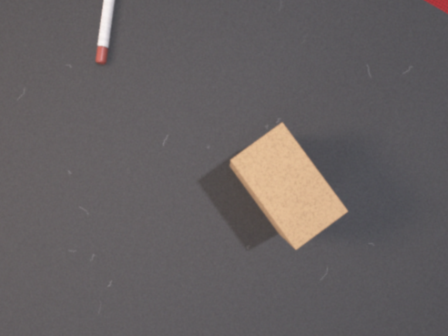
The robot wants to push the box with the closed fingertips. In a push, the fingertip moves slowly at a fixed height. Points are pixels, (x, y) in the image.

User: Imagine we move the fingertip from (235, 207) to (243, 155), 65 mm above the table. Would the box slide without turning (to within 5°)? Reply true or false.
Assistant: false

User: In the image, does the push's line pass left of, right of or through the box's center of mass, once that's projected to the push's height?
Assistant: Left of it

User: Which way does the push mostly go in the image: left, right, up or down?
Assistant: up
